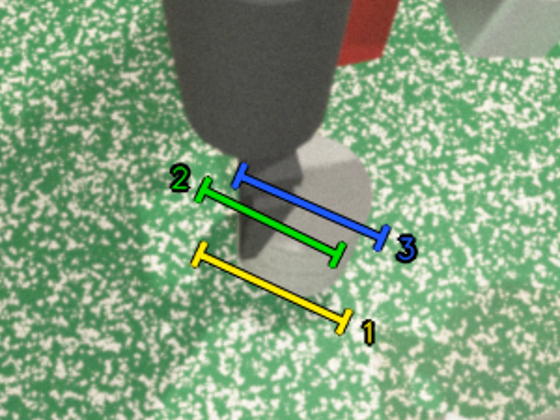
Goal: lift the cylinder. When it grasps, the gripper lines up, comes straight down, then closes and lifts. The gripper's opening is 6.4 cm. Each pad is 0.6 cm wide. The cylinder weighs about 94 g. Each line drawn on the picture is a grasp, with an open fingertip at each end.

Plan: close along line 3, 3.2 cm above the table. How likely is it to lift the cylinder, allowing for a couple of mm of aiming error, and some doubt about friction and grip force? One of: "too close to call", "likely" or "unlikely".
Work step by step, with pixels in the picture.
Open fingertips: [239, 175] and [381, 238]
Way in: clear.
The fingers overlap it by 1.7 cm from their tips.
Width at the pads: 5.1 cm
Once gripped, the pads press on it head-on.
Weight: about 94 g
Center of mass: [299, 219], 0.4 cm horizontally from the middle of where it's gripped
The pads can hold that.
Answer: likely
